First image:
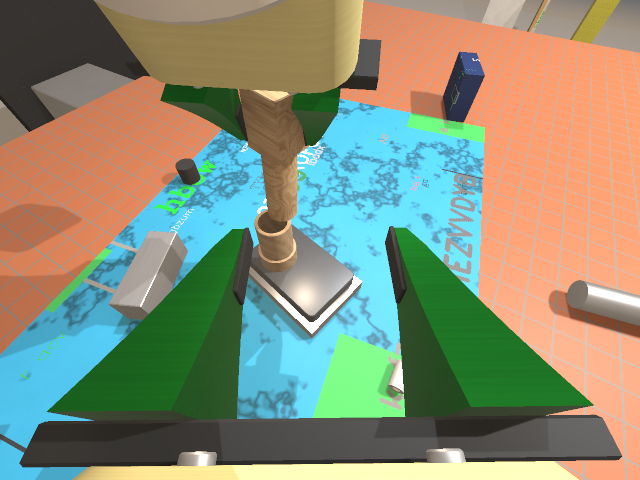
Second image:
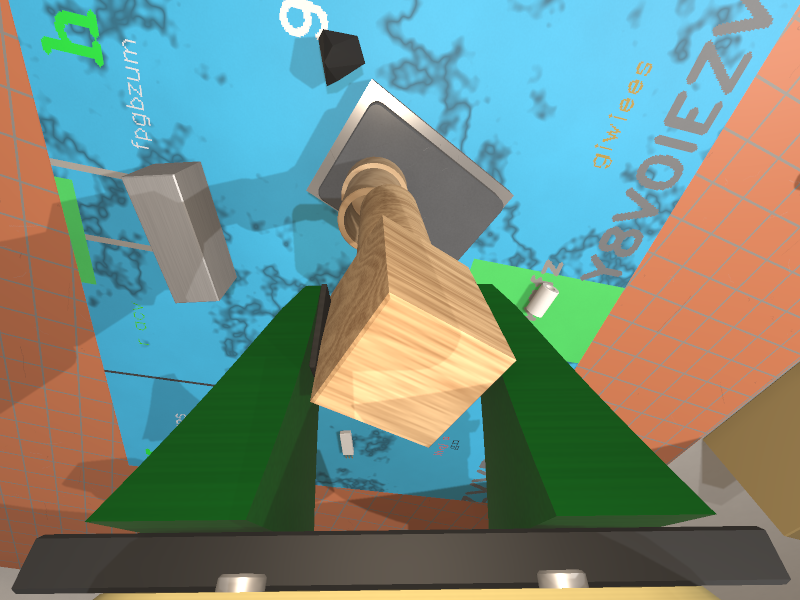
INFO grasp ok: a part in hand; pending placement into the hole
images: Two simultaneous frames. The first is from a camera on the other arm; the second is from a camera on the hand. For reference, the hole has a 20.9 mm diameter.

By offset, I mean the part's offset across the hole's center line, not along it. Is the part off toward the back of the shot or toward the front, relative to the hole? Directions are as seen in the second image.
Toward the front

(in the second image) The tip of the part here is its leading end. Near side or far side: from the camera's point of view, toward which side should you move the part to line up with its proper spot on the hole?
Far side

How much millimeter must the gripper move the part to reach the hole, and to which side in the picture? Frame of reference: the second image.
6.0 mm to the left

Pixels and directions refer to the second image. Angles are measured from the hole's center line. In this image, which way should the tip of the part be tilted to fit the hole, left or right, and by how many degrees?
Right, 2.5 degrees
